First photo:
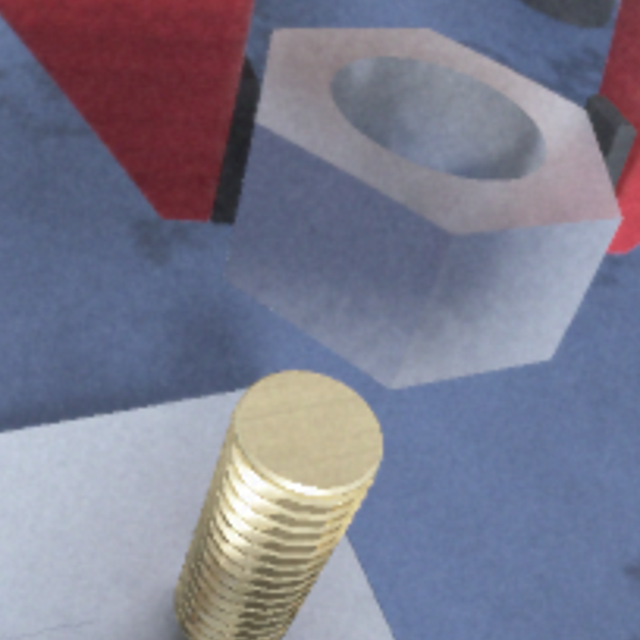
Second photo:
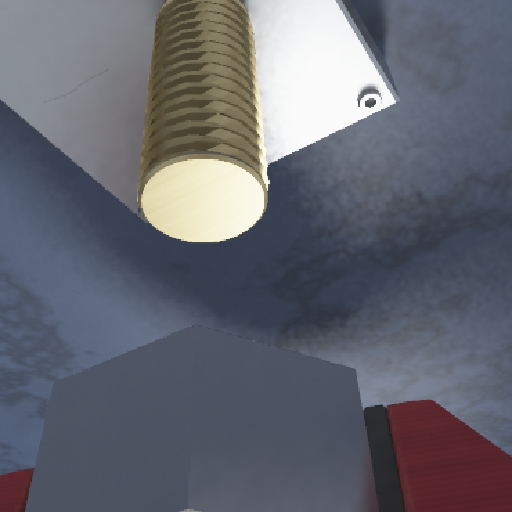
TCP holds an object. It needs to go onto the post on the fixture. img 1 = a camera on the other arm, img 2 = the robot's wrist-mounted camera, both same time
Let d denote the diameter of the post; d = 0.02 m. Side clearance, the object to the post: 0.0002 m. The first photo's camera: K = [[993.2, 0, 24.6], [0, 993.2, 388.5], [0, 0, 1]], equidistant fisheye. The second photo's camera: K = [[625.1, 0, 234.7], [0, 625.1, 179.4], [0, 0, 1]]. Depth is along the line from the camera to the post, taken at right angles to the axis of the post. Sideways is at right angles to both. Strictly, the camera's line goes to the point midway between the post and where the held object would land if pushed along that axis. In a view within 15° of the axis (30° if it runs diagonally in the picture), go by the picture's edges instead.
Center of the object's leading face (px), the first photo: (391, 259)
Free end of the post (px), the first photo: (311, 427)
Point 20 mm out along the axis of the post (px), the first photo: (356, 314)
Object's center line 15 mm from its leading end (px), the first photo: (434, 132)
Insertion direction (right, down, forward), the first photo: [-0.03, 0.63, 0.77]
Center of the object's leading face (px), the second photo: (210, 416)
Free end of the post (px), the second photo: (203, 203)
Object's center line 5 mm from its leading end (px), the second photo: (210, 459)
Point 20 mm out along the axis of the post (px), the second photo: (202, 321)
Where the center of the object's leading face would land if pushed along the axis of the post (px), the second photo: (209, 216)
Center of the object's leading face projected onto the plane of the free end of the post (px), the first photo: (314, 447)
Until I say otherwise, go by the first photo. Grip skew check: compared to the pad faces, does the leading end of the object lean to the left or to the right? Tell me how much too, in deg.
0 degrees
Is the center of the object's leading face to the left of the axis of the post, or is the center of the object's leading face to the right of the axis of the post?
Right
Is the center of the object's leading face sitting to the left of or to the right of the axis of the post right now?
Right
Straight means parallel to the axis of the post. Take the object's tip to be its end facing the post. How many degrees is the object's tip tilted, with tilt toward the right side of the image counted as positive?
2°
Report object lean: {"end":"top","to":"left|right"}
{"end":"top","to":"left"}
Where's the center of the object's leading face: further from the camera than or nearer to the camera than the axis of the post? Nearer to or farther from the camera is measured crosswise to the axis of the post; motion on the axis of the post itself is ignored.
Nearer
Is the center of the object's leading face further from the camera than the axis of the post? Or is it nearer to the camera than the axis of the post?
Nearer
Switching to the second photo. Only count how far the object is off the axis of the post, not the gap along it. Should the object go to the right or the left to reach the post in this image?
The left
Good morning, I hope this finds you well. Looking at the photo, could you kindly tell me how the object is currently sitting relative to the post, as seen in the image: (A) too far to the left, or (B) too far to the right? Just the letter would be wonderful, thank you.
B
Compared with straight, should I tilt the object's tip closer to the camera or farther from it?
Closer to the camera.
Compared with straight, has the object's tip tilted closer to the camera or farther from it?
Farther from the camera.
